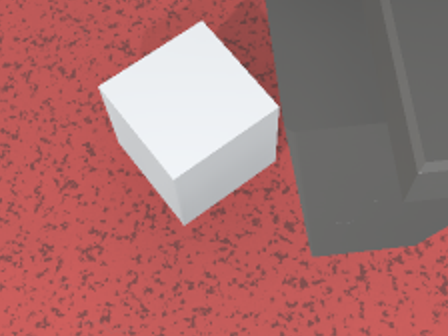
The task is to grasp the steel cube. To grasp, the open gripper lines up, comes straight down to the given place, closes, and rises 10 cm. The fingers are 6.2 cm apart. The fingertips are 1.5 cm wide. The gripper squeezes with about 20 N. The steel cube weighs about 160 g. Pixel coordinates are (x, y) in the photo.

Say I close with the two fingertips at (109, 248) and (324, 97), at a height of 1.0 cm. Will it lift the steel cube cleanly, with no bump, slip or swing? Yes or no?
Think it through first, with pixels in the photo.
Way in: clear.
The fingers overlap it by 1.8 cm from their tips.
Width at the pads: 2.7 cm
Once gripped, the pads press on it head-on.
Weight: about 160 g
Center of mass: (192, 126), 1.1 cm horizontally from the middle of where it's gripped
The pads can hold that.
Answer: Yes
